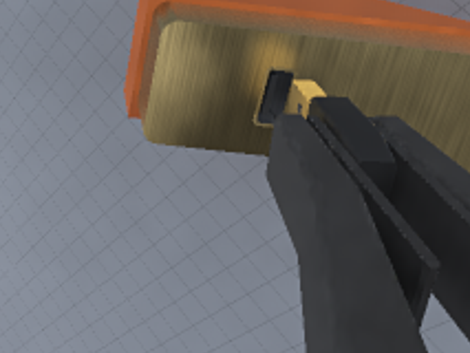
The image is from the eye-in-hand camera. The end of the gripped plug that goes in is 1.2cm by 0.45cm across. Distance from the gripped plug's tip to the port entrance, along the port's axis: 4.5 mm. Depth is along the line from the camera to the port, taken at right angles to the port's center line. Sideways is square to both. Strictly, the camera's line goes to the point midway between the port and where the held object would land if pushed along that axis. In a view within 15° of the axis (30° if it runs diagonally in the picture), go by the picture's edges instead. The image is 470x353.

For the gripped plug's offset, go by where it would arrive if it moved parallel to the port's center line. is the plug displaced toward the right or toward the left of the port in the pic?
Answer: toward the right

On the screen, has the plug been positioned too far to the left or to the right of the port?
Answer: It has been positioned too far to the right.
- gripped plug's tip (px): [298, 106]
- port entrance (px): [274, 97]
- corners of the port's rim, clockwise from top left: [269, 69], [294, 72], [279, 125], [255, 122]
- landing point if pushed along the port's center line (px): [290, 96]
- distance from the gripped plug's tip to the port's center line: 3.4 mm
